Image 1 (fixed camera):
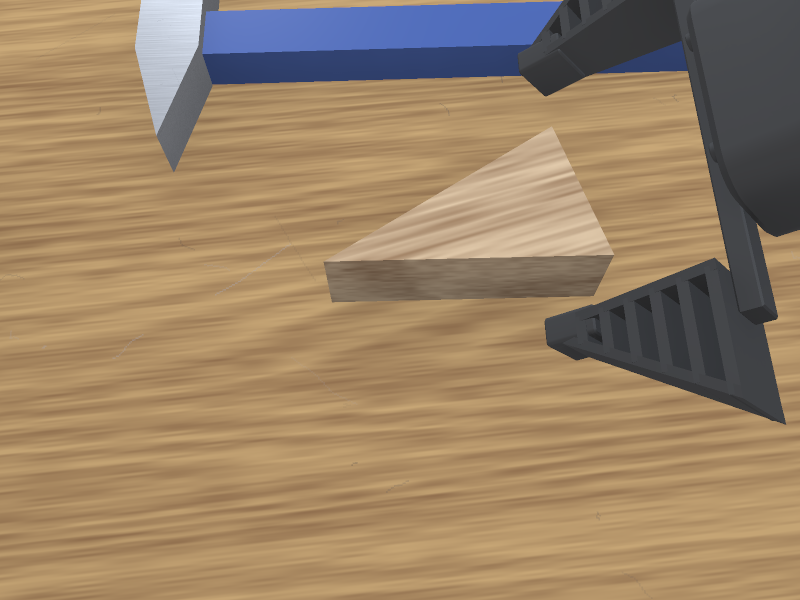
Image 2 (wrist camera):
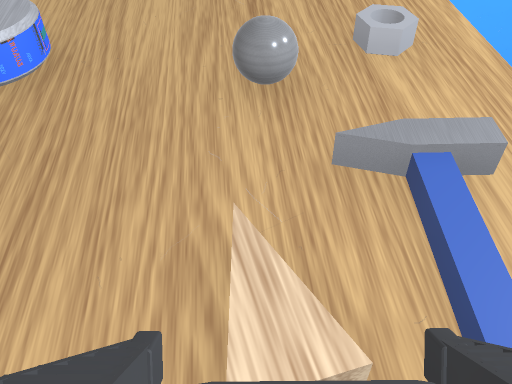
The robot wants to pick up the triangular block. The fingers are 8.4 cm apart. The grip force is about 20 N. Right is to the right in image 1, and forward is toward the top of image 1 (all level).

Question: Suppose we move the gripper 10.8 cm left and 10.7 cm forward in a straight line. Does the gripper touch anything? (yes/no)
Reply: yes
